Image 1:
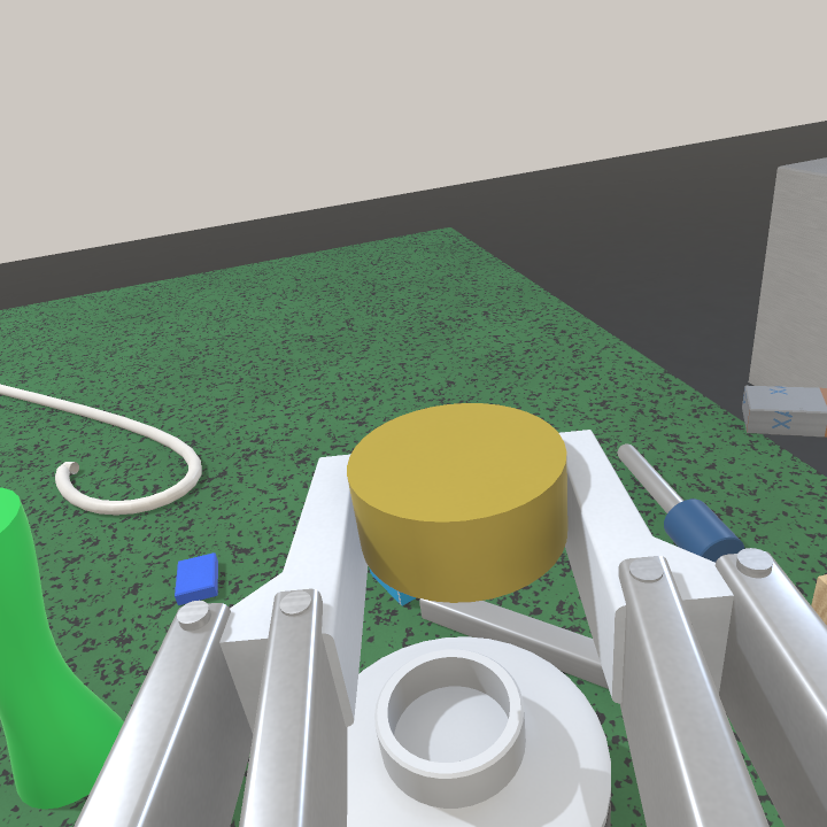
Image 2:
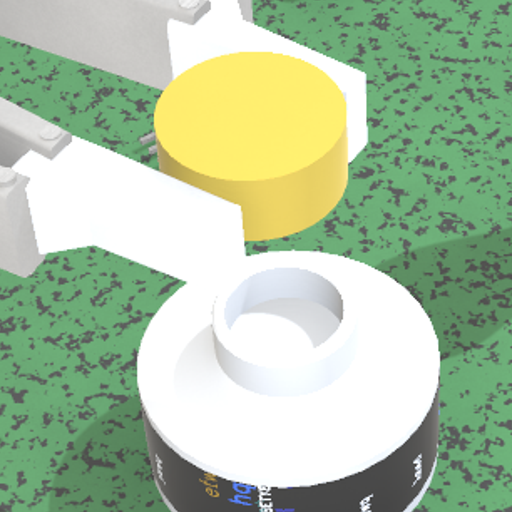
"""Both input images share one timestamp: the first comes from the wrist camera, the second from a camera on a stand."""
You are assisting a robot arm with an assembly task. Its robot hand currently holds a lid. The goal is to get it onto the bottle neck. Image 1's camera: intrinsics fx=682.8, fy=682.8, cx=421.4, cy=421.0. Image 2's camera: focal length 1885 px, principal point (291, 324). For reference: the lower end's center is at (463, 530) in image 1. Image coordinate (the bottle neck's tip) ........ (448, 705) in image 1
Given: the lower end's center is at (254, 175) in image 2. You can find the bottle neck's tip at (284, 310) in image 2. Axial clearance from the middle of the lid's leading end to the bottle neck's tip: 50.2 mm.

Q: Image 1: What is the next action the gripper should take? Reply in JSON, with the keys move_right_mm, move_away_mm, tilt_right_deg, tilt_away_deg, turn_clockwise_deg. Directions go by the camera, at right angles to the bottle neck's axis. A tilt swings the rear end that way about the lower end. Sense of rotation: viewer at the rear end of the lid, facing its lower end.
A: {"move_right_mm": -7.7, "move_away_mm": -0.3, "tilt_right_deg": 0, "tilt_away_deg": -1, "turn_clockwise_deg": 0}
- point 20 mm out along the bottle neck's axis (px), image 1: (439, 644)
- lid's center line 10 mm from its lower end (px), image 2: (252, 140)
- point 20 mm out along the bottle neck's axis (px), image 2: (279, 251)
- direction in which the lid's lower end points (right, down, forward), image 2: [0.04, 0.67, 0.74]
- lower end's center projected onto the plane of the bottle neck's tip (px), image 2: (267, 331)
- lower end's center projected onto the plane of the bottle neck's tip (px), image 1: (481, 701)
